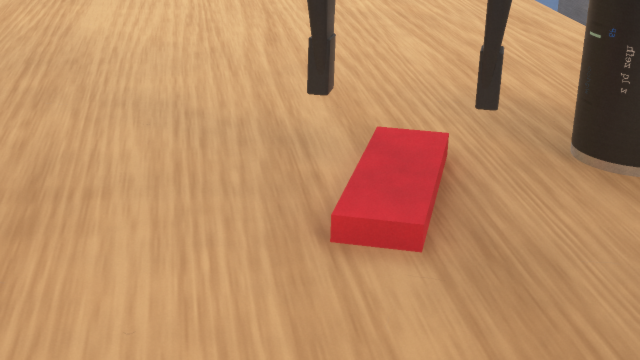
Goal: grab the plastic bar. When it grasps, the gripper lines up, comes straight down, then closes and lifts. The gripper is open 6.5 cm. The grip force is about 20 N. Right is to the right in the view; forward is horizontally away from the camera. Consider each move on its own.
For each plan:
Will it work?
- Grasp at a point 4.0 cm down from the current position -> Yes.
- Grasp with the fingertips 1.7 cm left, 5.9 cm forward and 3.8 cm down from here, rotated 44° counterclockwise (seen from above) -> No.
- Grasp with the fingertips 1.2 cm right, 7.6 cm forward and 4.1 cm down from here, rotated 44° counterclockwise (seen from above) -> No.
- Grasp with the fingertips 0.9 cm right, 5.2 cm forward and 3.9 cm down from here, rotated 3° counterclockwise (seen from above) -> Yes.
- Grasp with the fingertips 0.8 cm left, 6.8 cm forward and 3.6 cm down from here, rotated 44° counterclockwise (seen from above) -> No.
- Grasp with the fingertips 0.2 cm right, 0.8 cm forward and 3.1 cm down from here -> No.
